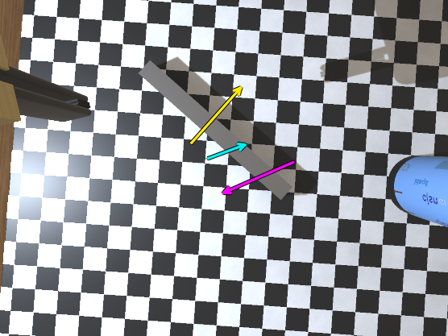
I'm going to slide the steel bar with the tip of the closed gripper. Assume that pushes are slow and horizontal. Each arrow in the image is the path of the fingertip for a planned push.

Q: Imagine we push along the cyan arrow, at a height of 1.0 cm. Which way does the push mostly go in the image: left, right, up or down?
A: right

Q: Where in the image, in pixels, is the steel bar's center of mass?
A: (215, 130)

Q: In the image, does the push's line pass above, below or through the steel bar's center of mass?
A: Below it

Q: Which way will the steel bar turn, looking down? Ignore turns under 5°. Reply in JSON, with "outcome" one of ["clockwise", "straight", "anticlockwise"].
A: {"outcome": "anticlockwise"}
